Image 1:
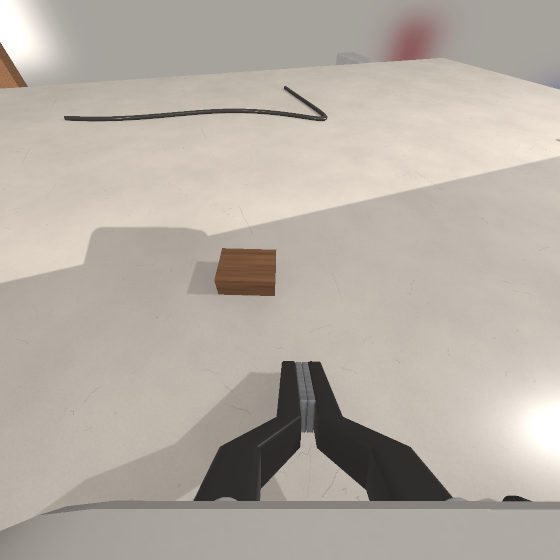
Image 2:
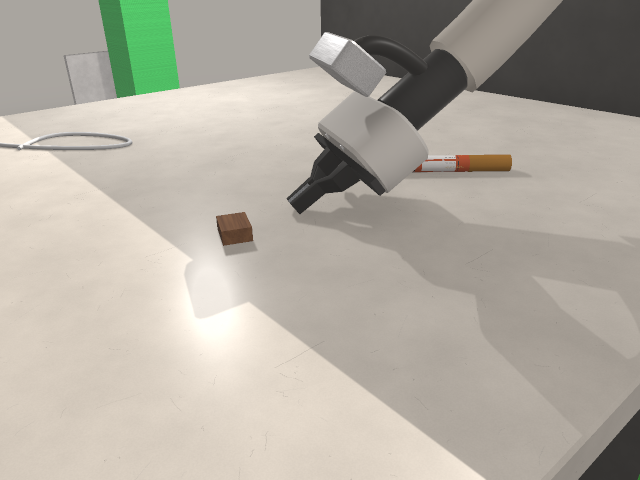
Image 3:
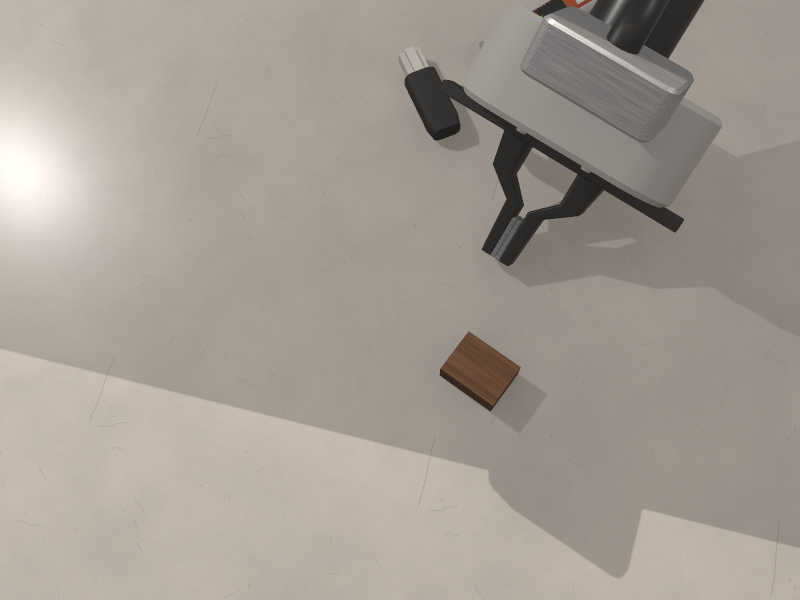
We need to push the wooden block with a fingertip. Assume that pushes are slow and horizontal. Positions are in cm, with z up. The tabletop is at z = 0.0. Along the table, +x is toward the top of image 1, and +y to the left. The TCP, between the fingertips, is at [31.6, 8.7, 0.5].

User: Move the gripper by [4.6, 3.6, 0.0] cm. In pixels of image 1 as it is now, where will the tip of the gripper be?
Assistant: [225, 283]

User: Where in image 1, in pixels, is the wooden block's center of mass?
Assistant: [247, 271]

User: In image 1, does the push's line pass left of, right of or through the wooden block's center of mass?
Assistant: Left of it

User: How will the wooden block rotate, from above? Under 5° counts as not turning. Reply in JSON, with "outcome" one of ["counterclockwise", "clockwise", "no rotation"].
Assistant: {"outcome": "clockwise"}

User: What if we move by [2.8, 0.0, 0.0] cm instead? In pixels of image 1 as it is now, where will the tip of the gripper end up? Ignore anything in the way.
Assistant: [297, 313]

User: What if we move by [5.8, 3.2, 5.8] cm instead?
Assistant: [217, 159]

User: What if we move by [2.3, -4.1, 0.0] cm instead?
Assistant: [386, 323]

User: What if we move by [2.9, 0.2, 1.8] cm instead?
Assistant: [294, 288]
